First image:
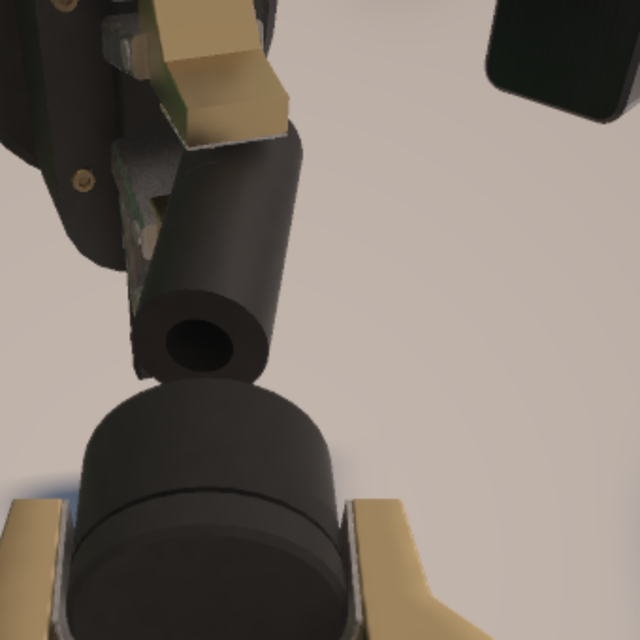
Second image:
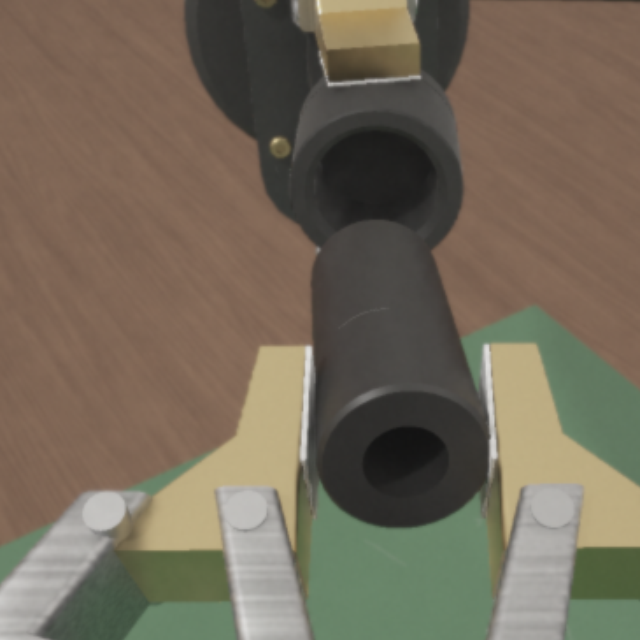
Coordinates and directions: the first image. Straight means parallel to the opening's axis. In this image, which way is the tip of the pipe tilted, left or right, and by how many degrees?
Left, 9 degrees
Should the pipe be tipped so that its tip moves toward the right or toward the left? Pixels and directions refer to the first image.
Its tip should move toward the right.
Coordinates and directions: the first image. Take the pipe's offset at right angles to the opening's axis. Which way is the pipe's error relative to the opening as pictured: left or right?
Left
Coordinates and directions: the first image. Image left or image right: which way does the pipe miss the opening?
Image left
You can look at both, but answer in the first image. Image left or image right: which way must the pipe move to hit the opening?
Image right
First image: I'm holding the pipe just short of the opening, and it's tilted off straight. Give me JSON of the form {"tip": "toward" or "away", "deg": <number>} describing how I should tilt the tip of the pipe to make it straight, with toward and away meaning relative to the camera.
{"tip": "toward", "deg": 5}
